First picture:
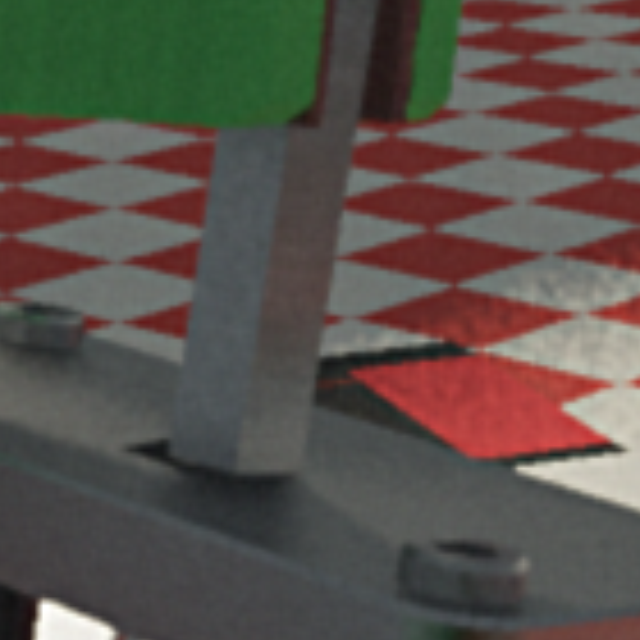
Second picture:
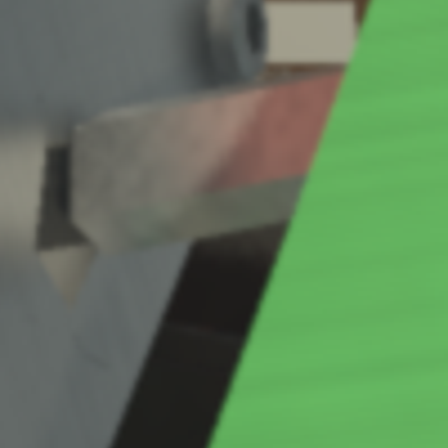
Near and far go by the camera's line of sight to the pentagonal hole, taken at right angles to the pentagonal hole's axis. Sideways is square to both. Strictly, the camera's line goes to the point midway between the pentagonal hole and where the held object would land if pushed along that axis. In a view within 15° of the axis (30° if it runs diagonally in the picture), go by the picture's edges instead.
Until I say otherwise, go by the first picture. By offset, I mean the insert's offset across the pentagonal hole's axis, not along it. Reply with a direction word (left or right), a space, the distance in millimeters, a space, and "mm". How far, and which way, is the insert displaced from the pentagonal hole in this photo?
right 2 mm
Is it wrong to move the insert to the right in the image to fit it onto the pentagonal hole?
Yes
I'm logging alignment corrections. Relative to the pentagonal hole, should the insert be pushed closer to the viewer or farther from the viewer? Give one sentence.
It should be pushed farther from the viewer.
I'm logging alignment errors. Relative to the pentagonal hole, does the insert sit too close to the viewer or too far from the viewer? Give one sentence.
It sits too close to the viewer.
